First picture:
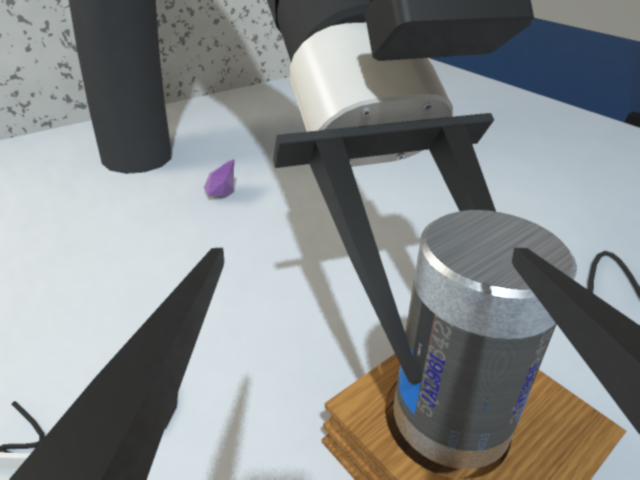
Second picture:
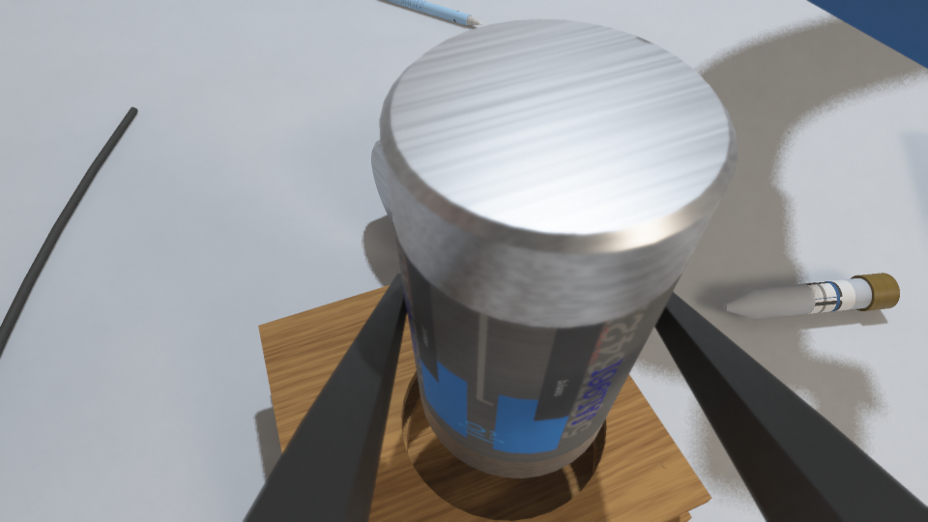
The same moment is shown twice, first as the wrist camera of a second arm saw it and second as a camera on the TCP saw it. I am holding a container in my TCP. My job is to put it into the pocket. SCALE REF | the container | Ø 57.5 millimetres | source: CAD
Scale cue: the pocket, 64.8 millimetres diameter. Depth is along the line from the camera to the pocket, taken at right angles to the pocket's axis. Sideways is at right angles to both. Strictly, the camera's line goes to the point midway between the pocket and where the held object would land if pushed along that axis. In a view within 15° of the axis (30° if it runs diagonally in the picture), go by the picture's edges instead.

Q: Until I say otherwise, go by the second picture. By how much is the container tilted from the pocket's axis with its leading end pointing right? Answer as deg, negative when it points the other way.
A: -1
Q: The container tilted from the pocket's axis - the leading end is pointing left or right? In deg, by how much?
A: Left, 1°
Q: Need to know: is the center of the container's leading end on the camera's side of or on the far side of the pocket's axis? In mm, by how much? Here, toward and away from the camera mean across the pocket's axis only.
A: Far side, 5.3 mm
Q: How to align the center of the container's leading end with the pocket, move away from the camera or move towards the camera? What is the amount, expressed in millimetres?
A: Towards, 5.3 mm
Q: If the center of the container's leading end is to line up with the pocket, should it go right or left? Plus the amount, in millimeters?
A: Left, 2.0 mm
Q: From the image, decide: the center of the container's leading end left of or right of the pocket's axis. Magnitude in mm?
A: Right, 2.0 mm
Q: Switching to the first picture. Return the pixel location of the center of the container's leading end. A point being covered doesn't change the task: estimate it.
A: (450, 417)
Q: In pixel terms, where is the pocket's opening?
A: (447, 417)
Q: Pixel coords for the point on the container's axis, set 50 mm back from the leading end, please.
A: (469, 346)
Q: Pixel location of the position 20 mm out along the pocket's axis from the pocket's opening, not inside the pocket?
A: (455, 393)
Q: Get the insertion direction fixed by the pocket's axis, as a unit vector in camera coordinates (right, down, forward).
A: [-0.04, 0.80, 0.60]
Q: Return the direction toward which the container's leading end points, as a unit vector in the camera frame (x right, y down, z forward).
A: [-0.02, 0.83, 0.55]
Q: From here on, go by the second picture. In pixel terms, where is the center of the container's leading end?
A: (512, 385)
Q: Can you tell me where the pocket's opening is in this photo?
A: (503, 412)
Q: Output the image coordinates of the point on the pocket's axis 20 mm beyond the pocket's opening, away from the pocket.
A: (506, 382)
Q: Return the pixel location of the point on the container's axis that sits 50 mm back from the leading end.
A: (526, 295)
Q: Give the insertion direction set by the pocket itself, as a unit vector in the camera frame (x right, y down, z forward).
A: [0.01, 0.65, 0.76]
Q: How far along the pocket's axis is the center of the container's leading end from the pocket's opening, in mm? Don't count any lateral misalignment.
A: 8.8 mm
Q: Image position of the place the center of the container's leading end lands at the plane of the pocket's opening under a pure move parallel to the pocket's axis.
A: (511, 398)
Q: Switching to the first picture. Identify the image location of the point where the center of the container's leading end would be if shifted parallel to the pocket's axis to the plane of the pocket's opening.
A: (447, 427)
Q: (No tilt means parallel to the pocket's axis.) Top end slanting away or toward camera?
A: away
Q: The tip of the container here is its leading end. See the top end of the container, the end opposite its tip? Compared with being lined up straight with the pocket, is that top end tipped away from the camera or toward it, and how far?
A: Away from the camera, 2 degrees.
